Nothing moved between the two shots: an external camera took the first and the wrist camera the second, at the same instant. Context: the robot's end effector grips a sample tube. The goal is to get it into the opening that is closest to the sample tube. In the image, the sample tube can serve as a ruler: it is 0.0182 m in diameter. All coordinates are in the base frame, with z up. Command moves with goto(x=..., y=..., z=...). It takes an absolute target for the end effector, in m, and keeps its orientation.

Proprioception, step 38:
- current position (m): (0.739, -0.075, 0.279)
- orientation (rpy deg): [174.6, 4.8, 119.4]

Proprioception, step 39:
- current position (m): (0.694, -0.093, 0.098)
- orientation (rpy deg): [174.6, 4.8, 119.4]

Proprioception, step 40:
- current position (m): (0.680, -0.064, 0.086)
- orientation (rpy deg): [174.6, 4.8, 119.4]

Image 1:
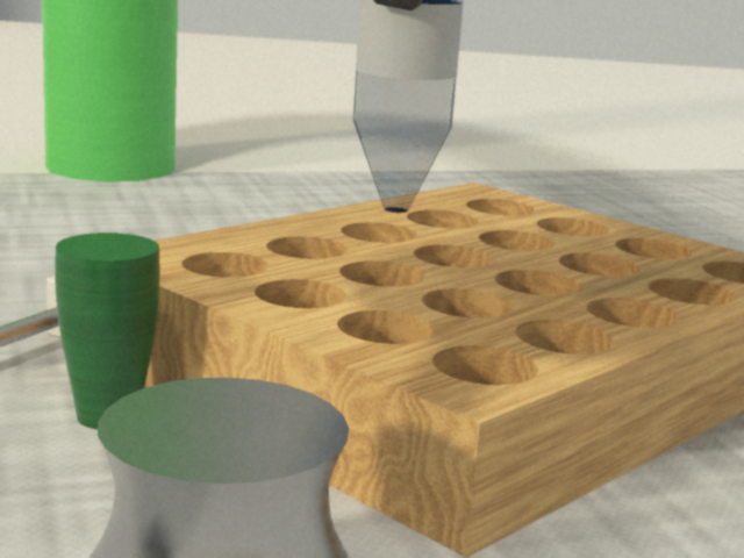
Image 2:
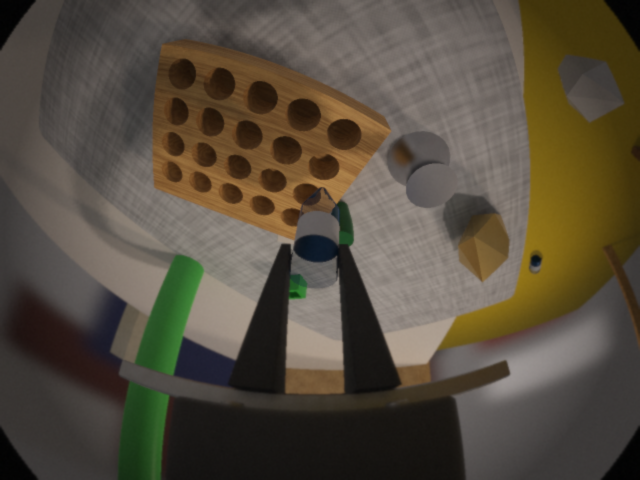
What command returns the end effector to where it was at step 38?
goto(x=0.739, y=-0.075, z=0.279)
